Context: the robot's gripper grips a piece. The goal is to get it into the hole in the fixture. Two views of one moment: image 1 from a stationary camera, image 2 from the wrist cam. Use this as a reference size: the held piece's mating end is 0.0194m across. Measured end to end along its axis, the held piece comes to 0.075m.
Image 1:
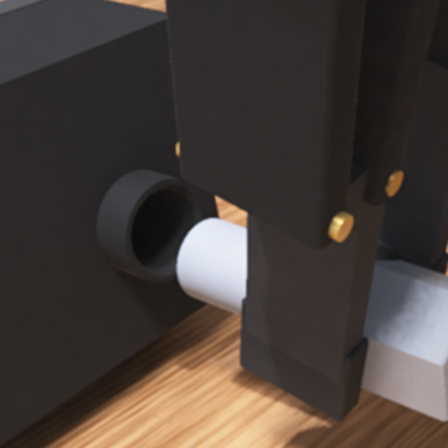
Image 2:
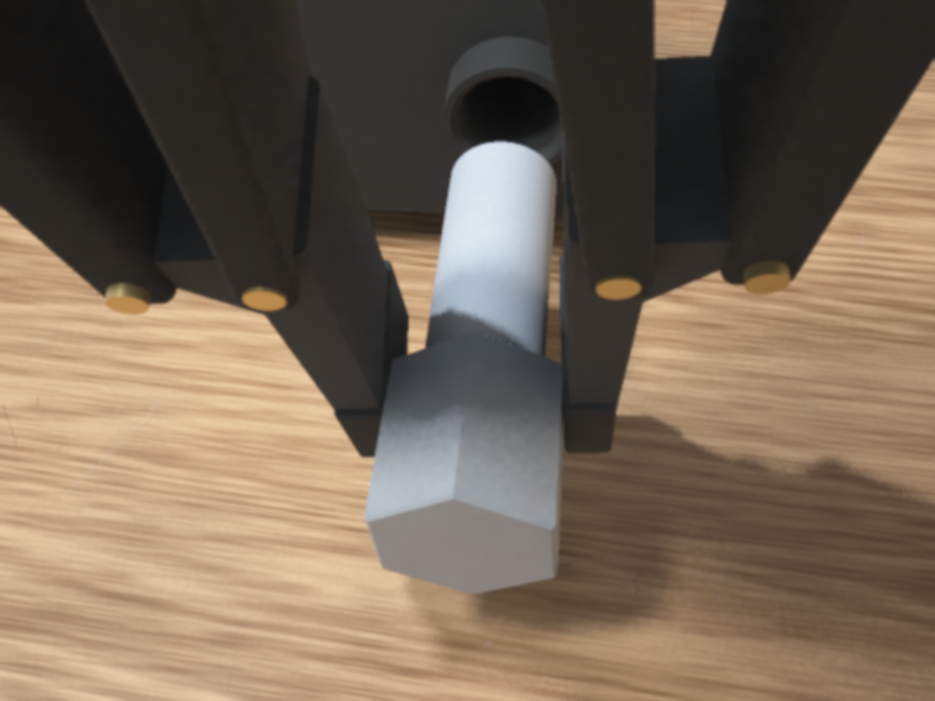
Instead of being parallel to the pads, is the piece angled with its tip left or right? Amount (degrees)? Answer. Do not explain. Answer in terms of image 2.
4° right
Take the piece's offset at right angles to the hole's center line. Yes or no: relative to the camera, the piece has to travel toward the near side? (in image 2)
Yes
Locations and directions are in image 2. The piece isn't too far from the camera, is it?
Yes, it is.
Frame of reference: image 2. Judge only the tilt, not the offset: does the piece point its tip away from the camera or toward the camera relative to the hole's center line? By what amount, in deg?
1° toward
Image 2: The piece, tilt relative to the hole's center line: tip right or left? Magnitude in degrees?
0°
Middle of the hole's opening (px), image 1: (167, 231)
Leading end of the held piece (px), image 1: (207, 258)
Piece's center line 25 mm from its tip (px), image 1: (290, 288)
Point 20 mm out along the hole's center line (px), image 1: (230, 252)
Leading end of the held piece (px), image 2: (503, 183)
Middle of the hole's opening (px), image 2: (509, 124)
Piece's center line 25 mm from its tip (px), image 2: (492, 284)
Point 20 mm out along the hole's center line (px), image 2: (500, 195)
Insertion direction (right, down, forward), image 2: [0.10, -0.77, 0.63]
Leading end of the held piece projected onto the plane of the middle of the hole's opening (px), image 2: (508, 141)
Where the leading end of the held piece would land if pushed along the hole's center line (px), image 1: (170, 245)
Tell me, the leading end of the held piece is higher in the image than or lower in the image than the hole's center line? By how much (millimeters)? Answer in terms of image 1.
3.1 mm lower
